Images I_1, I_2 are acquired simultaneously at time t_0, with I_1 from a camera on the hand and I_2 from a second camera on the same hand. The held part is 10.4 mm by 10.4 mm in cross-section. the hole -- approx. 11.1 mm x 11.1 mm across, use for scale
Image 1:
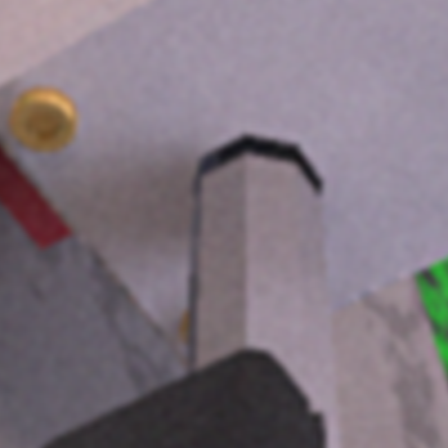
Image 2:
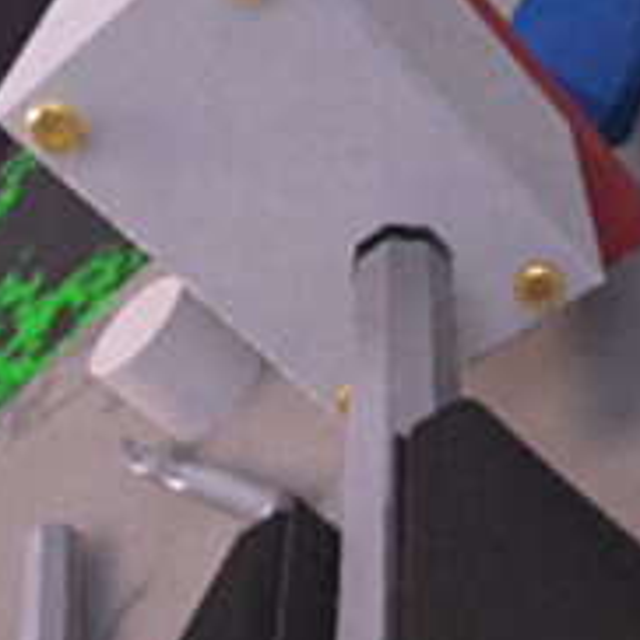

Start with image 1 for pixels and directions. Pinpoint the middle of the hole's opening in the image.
x=256, y=191

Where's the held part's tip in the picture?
x=256, y=205

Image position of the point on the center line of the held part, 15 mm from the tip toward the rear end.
x=258, y=313

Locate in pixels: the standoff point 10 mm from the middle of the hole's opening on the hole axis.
x=256, y=258

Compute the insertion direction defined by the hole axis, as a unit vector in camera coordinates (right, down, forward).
[0.00, -0.59, 0.81]

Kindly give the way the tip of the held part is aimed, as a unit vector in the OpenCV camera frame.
[0.00, -0.60, 0.80]

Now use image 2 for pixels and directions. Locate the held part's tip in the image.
x=403, y=278

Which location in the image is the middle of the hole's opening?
x=403, y=266

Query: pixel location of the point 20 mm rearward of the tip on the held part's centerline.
x=403, y=394

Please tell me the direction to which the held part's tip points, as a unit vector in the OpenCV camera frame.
[0.00, -0.60, 0.80]

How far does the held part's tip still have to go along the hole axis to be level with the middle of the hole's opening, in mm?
2.2 mm

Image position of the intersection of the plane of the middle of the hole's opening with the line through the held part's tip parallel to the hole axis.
x=403, y=266

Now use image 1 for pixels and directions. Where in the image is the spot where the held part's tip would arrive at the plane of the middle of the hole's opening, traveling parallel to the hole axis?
x=256, y=191
